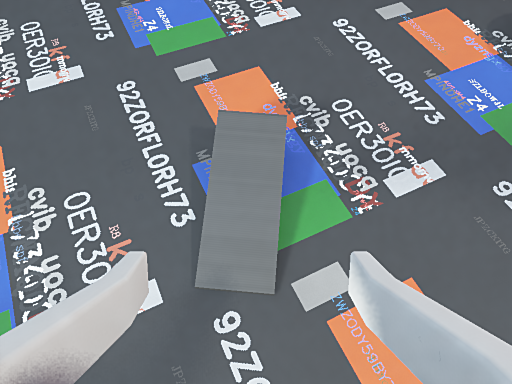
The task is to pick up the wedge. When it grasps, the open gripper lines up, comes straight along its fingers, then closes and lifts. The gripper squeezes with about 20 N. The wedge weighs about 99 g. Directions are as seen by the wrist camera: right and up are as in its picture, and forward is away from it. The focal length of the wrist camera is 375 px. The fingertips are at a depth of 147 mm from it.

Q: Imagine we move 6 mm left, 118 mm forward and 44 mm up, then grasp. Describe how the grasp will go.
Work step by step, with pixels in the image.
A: Open fingertips: [187, 175] and [299, 175]
Their height above the table: 10 mm
Way in: clear.
The fingers overlap it by 22 mm from their tips.
Width at the pads: 50 mm
Once gripped, the pads press on it about 5° from head-on.
Weight: about 99 g
Center of mass: [246, 180]
The pads can hold that.
Answer: It's held firmly, and lifts cleanly.

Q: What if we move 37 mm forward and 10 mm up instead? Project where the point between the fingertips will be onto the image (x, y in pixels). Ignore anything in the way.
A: [251, 237]

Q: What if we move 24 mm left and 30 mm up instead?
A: [187, 196]
